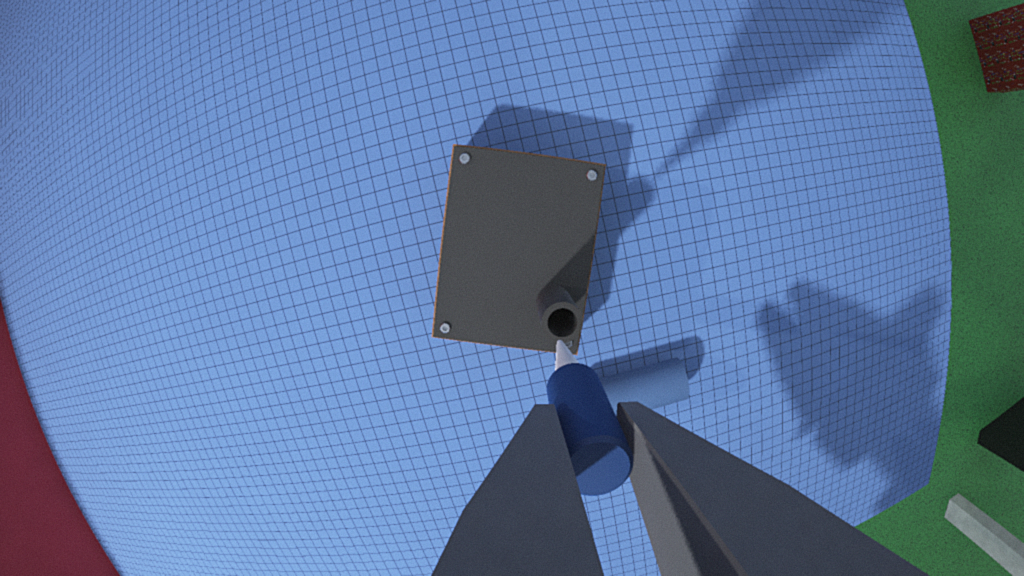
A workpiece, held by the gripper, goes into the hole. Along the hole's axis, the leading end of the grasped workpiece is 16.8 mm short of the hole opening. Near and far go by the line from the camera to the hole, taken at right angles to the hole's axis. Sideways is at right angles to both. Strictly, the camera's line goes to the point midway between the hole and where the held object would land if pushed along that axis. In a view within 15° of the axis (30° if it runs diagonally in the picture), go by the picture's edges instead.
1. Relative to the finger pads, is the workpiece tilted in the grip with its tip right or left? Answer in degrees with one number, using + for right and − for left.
0
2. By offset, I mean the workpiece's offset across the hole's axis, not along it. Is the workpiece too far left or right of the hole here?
left
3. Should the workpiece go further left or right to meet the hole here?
right
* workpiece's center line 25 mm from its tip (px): [568, 370]
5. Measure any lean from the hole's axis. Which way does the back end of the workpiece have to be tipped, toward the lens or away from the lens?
Toward the lens
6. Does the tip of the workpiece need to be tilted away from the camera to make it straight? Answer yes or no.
yes
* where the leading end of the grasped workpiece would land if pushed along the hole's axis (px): [555, 330]
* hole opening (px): [562, 322]
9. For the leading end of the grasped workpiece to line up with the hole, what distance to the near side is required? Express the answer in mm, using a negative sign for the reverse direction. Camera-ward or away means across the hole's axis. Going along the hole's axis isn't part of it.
1.8
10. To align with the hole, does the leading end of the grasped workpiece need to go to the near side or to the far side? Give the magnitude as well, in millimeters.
1.8 mm to the near side
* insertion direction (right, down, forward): [0.00, -0.17, 0.99]
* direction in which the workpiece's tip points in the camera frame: [0.00, -0.21, 0.98]
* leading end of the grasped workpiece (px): [559, 342]
